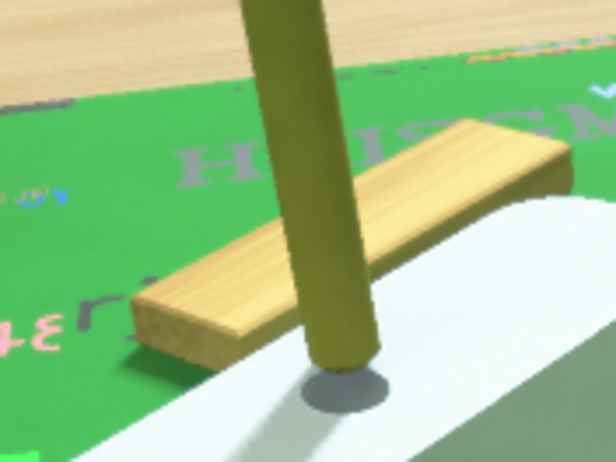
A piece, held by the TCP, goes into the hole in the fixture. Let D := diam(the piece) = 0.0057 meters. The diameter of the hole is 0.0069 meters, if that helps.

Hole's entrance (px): (345, 390)
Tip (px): (346, 361)
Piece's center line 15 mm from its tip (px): (312, 175)
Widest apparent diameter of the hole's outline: 90 px
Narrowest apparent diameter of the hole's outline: 47 px
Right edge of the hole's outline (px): (390, 387)
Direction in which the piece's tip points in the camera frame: [0.13, 0.80, 0.59]

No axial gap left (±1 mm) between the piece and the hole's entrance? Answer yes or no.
Yes
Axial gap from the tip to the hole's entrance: 0.0 cm
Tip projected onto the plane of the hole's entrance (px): (347, 366)

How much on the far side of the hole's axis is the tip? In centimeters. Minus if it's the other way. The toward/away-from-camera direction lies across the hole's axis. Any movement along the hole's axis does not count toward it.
0.3

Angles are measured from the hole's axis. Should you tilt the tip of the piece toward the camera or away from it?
away

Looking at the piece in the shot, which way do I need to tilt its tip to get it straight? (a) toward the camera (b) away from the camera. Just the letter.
b

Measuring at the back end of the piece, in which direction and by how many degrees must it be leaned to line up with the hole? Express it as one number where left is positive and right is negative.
-6°

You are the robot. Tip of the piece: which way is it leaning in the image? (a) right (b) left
a
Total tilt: 8°
